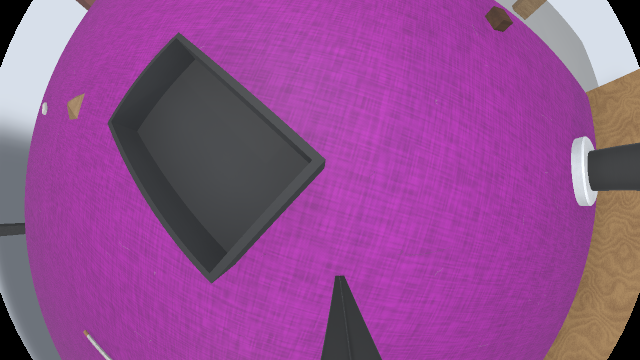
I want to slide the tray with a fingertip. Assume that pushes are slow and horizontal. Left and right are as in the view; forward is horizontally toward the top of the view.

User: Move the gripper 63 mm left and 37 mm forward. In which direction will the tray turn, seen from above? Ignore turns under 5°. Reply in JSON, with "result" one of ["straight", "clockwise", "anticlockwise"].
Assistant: {"result": "clockwise"}

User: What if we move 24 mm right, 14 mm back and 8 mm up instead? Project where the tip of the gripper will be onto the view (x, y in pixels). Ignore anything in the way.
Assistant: (384, 309)

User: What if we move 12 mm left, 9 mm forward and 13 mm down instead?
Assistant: (316, 260)
